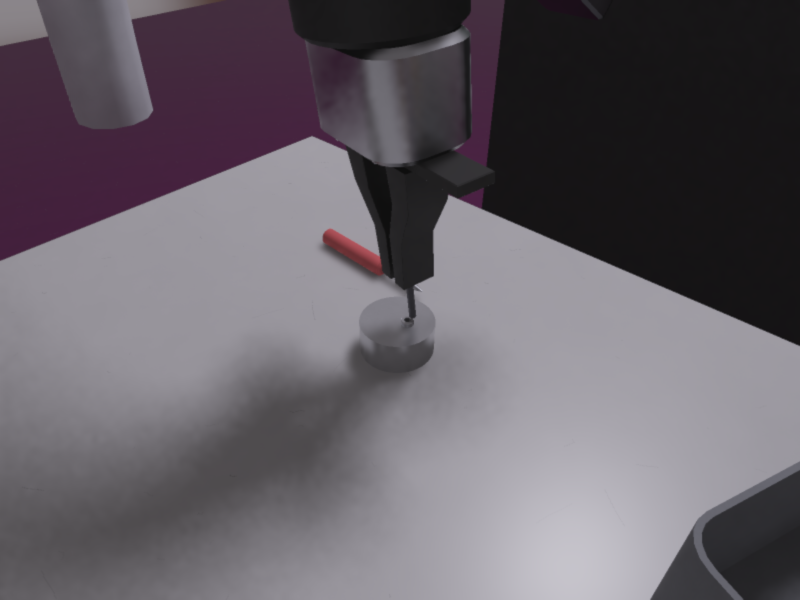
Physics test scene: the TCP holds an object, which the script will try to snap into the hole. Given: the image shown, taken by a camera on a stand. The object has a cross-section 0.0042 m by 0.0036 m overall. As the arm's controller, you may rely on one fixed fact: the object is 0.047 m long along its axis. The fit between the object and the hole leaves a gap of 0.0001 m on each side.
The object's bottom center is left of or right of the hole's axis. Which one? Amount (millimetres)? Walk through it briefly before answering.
Bottom at [412, 316], hole at [407, 319]
Gap along the axis ≈ 1.9 mm
Pushed straight in, it lands at [412, 319]
Its miss has a component of 5.3 px right
Scale that way ≈ 1.72 px/mm
Offset = 5.3 / 1.72 = 3.1 mm
Final answer: Right, 3.1 mm
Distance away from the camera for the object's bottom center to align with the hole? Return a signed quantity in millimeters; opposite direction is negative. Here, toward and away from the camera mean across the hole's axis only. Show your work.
Bottom at [412, 316], hole at [407, 319]
Gap along the axis ≈ 1.9 mm
Pushed straight in, it lands at [412, 319]
Its miss has a component of 0.7 px farther from the camera
Scale that way ≈ 1.13 px/mm
Offset = 0.7 / 1.13 = 0.6 mm
Final answer: -0.6
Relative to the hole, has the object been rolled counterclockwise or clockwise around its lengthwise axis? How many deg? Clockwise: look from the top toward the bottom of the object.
Can't tell exactly from this view: somewhere between 32 degrees clockwise and 18 degrees counterclockwise. A closer look or another angle would help.
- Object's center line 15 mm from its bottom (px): [410, 296]
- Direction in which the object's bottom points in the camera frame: [0.09, 0.78, 0.62]
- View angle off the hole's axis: 49 degrees
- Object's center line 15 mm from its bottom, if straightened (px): [413, 296]
